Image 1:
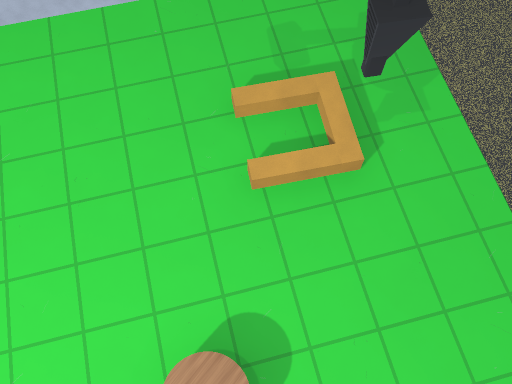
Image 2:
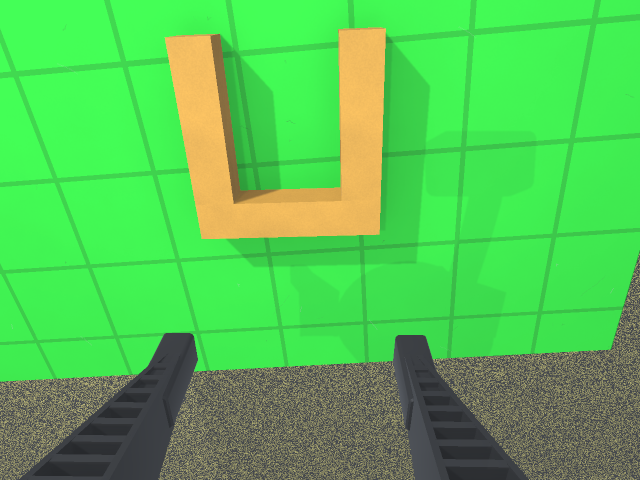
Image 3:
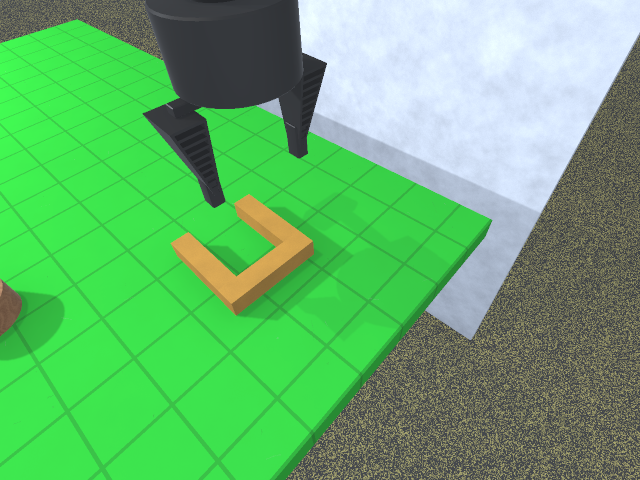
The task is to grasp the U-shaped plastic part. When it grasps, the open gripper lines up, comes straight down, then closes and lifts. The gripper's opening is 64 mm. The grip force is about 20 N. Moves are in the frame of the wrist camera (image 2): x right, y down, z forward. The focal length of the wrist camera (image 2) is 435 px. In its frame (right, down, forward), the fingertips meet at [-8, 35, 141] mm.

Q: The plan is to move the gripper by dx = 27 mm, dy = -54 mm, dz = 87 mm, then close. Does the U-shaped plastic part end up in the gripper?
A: No

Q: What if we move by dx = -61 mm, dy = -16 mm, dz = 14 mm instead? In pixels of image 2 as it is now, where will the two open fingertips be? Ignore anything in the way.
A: [38, 291] and [216, 292]

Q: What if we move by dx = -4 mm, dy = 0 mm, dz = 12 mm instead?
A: [193, 338] and [375, 340]

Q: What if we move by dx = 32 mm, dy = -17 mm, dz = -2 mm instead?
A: [295, 295] and [496, 297]

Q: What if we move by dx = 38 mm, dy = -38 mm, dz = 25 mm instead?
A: [314, 232] and [483, 233]

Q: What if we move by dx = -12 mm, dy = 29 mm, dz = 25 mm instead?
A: [183, 407] and [350, 408]

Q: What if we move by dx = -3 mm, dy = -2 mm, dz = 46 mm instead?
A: [220, 317] and [368, 318]

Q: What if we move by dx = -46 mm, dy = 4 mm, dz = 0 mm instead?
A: [54, 358] and [251, 360]
